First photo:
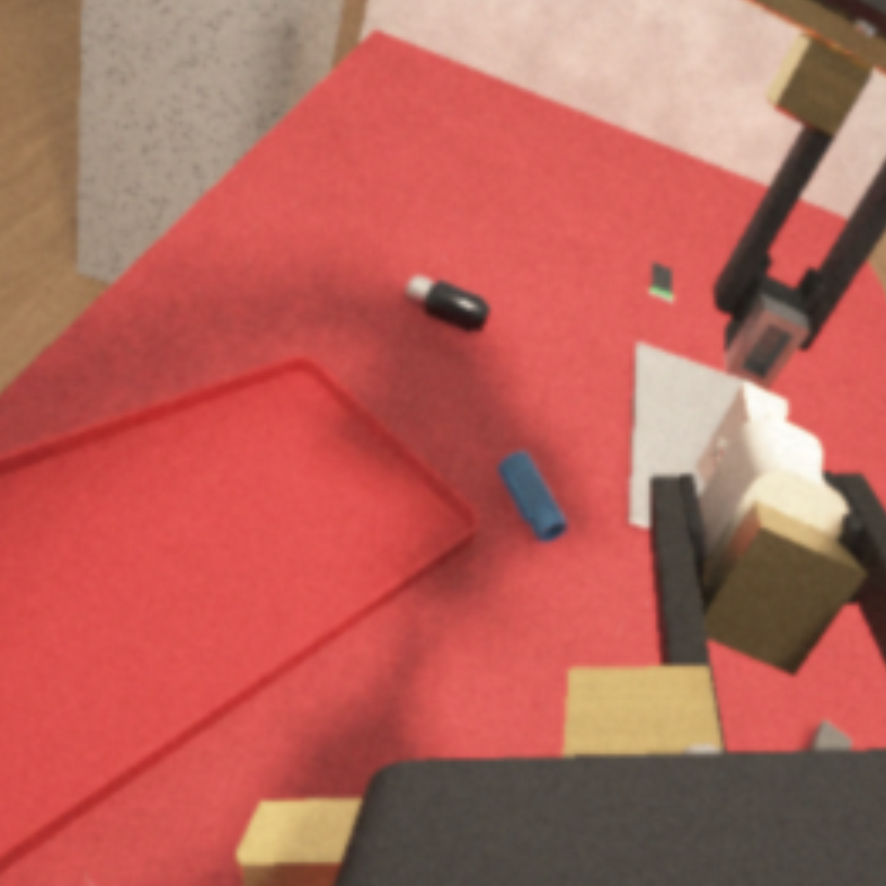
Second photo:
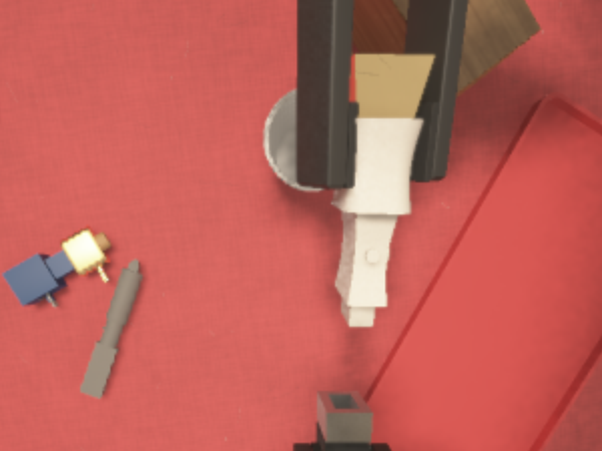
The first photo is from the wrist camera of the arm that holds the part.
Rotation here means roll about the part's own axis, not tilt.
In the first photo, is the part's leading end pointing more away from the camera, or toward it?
away

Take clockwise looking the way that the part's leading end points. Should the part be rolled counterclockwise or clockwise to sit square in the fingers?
counterclockwise

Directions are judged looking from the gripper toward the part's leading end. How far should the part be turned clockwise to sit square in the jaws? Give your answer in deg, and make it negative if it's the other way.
-27

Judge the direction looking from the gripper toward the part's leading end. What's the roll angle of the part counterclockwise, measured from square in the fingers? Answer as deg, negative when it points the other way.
-27

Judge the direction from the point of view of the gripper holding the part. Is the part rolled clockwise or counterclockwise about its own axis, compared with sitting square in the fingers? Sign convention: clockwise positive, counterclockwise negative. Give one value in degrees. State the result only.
+27
